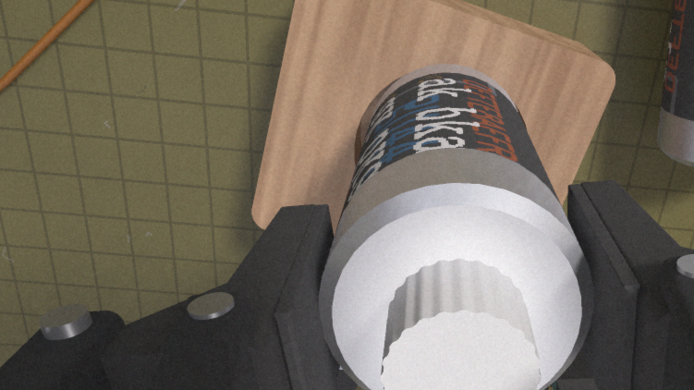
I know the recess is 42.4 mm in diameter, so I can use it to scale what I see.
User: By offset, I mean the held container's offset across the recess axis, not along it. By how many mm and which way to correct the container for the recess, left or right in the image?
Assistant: 1.0 mm left
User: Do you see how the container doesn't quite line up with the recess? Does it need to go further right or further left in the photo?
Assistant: It needs to go further left.
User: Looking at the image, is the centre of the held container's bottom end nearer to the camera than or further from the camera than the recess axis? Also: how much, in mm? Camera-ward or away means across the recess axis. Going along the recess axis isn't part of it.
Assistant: Nearer, 4.4 mm
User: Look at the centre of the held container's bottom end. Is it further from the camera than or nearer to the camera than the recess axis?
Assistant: Nearer
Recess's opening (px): (442, 157)
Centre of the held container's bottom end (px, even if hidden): (445, 140)
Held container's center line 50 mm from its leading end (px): (451, 229)
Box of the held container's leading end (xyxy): [378, 71, 513, 203]
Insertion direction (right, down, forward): [-0.03, -0.47, 0.88]
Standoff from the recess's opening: 1.7 mm
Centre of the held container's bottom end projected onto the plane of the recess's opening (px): (445, 138)
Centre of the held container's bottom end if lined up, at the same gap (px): (442, 159)
